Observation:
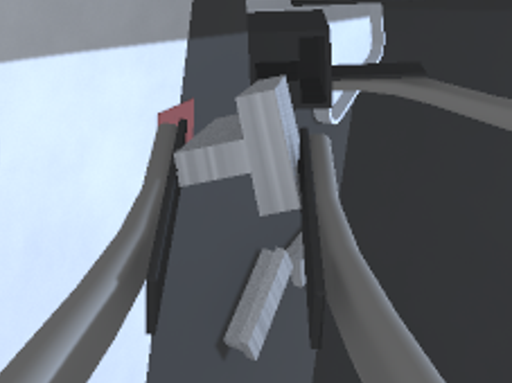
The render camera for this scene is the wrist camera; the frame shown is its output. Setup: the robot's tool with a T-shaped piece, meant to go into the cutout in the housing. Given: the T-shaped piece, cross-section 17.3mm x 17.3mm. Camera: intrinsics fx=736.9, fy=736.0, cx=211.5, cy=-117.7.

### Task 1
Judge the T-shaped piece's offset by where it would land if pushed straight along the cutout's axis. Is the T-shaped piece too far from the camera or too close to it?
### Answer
Too far from the camera, by 2.6 mm.
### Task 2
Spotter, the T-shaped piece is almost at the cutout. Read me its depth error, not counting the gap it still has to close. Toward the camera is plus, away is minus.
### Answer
-2.6 mm
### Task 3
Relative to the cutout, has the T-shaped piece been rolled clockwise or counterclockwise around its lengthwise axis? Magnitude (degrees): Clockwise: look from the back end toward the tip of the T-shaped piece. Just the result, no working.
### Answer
counterclockwise, 10°
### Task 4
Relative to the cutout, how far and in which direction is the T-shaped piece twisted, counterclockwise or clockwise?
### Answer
It's twisted 10° counterclockwise.
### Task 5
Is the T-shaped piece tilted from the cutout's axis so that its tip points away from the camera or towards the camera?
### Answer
away
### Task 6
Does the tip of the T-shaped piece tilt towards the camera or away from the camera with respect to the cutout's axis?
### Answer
away
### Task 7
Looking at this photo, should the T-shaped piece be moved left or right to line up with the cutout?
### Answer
It should be moved right.
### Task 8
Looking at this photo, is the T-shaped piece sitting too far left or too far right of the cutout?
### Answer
It's sitting too far left.
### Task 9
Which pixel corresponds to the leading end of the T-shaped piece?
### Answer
(256, 121)
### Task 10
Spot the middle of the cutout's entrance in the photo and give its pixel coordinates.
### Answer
(290, 71)
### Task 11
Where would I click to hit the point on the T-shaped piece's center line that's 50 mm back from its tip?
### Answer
(235, 153)
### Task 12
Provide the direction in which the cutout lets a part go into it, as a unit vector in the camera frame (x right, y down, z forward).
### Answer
[0.03, -0.14, 0.99]
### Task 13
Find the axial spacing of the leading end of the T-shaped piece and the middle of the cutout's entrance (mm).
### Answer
20.2 mm
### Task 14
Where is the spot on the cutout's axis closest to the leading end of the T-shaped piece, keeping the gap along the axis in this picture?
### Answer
(297, 106)
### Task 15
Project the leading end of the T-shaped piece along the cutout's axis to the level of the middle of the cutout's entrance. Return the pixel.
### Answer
(253, 85)
